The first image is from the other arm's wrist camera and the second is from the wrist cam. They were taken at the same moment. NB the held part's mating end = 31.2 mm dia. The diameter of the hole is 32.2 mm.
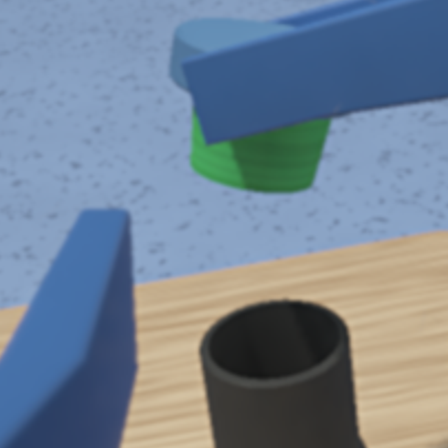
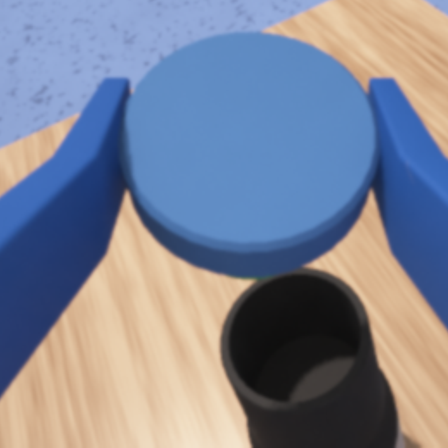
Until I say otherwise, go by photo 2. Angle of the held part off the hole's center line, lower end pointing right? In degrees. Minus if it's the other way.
-9
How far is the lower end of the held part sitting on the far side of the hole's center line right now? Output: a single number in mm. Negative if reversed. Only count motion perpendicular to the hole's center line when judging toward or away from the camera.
+0.1
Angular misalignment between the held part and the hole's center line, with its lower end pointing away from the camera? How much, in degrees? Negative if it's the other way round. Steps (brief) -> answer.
Lower end at x=249, y=210
30 mm back along its center line: x=249, y=124
If it were straight, that would be at x=211, y=99
The difference has a component of 30.1 px toward the camera
At about 3.78 px/mm, that's 30.1 / 3.78 = 8.0 mm
Its tail end leans asin(8.0 / 30) = 15° that way, so its lower end points away from the camera
Answer: +15
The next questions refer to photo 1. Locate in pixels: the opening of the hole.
x=274, y=339
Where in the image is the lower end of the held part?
x=252, y=171
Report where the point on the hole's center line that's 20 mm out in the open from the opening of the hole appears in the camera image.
x=265, y=267
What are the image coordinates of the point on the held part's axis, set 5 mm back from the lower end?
x=255, y=150
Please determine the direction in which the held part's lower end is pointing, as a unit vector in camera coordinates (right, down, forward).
[-0.17, 0.95, 0.26]
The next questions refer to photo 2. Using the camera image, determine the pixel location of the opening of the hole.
x=293, y=333
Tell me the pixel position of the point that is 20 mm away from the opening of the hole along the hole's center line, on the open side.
x=276, y=283
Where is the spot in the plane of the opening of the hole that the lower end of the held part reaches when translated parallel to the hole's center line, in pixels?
x=291, y=333
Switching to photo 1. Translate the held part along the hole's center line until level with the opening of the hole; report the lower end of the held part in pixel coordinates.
x=273, y=340
